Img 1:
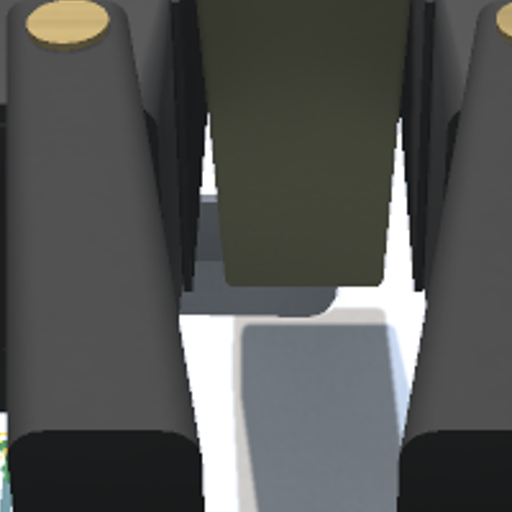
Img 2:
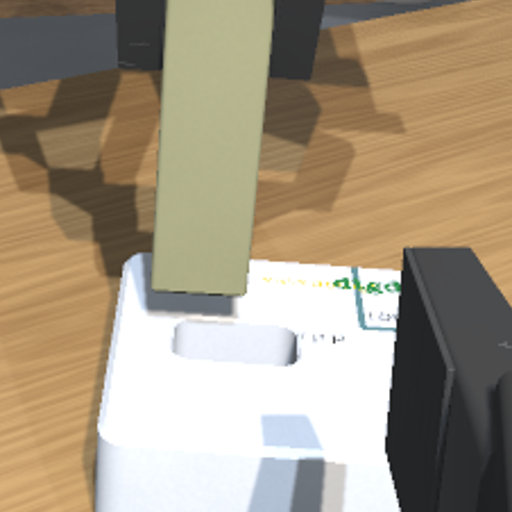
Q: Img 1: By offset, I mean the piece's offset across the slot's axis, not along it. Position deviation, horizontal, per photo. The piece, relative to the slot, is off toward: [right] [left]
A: Right

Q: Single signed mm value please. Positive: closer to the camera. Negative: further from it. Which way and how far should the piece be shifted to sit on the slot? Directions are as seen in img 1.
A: -3.2

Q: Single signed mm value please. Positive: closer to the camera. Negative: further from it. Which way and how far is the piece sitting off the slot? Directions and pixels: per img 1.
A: 3.2
